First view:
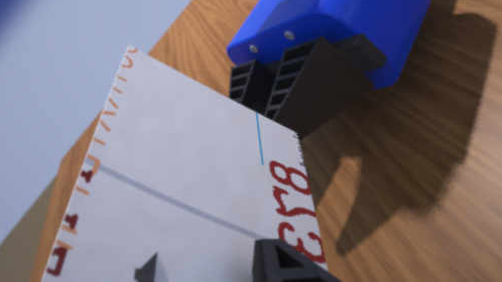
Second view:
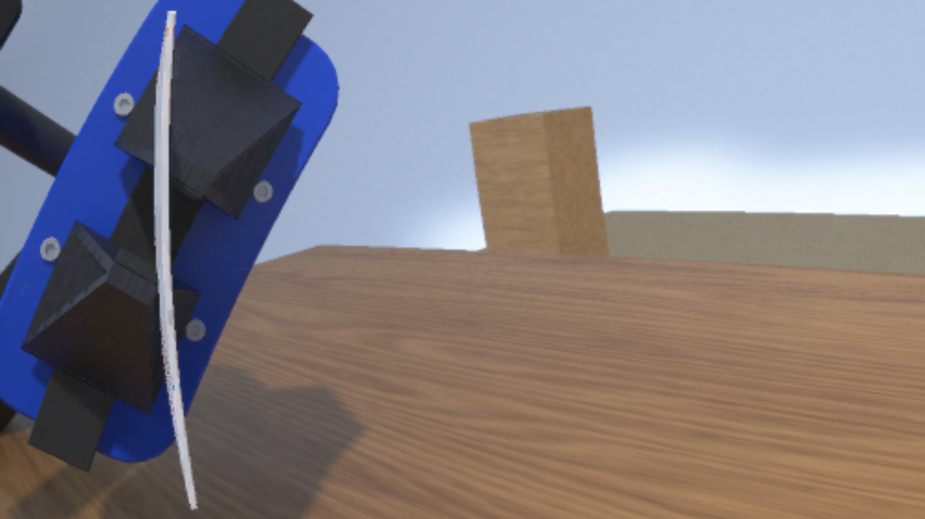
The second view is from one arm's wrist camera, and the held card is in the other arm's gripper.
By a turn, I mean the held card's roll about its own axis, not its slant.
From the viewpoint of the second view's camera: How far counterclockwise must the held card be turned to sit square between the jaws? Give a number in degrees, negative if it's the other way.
-31
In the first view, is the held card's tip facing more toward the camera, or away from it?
away
